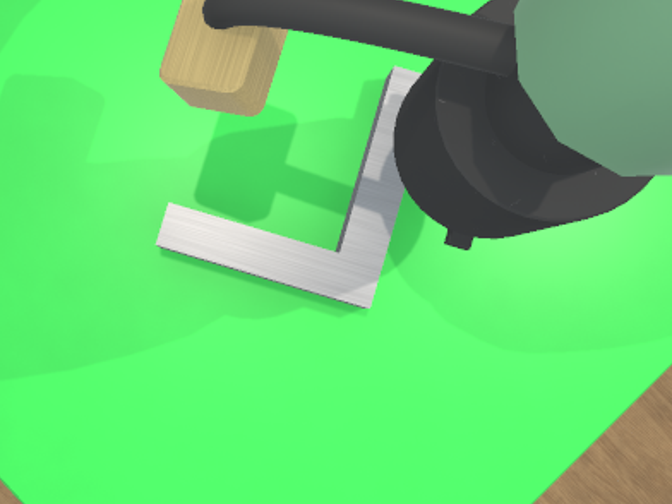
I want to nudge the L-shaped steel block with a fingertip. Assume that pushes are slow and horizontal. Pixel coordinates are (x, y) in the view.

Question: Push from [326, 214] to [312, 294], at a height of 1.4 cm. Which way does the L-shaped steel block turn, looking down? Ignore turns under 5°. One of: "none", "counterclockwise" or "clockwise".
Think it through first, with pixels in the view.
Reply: In the view, it goes mostly down.
The center of mass is at [323, 214].
The push's line passes through the center of mass.
Pushing down, through the center of mass, slides it with almost no turn.
Answer: none
